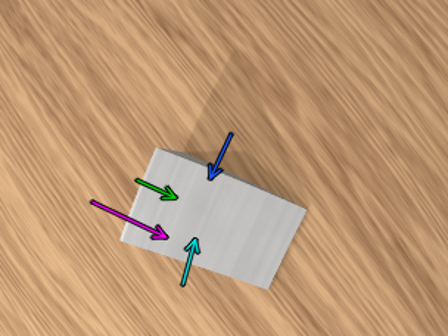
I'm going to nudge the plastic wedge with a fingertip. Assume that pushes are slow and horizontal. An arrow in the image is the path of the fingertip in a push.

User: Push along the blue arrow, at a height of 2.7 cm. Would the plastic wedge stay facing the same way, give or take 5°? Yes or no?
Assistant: Yes
